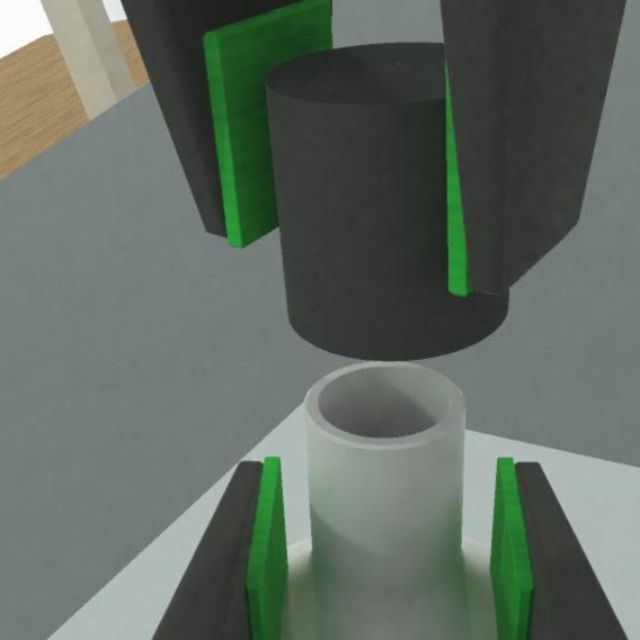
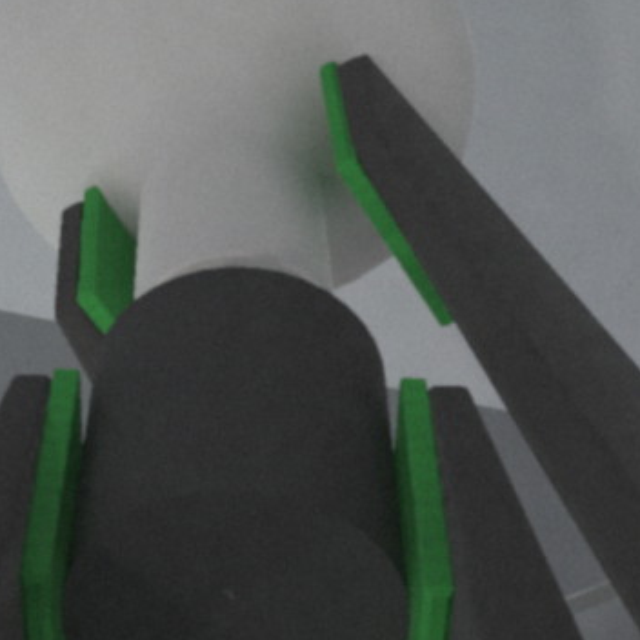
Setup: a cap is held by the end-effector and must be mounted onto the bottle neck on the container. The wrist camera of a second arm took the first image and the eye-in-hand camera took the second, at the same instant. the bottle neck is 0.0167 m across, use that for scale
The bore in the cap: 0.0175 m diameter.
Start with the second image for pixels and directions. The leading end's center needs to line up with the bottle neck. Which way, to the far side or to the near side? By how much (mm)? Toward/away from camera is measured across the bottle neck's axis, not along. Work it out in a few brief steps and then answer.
The second image: leading end at [238, 384], bottle neck at [235, 338]
The first image: leading end at [397, 308], bottle neck at [384, 400]
Let g be the gap along the axis, d the offset away from the second image's camera, and s the offset to the right in the second image
s ≈ 0.2 mm
In the second image it looks 3.5 mm out along the axis: 0.6 g + 0.8 d = 3.5
In the first image it looks 9.1 mm out along the axis: 0.84 g - 0.47 d - 0.27 s = 9.1
Solving: g = 9.4 mm, d = -2.7 mm
Answer: far side, 2.7 mm
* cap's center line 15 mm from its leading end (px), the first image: [391, 164]
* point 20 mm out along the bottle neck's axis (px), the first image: [381, 218]
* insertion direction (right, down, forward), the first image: [0.03, 0.87, 0.49]
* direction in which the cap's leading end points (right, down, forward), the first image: [0.06, 0.88, 0.48]
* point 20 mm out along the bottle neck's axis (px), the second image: [239, 509]
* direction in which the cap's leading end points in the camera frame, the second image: [0.06, -0.51, 0.86]
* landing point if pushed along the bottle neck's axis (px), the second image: [236, 311]
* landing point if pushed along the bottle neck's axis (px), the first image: [398, 388]
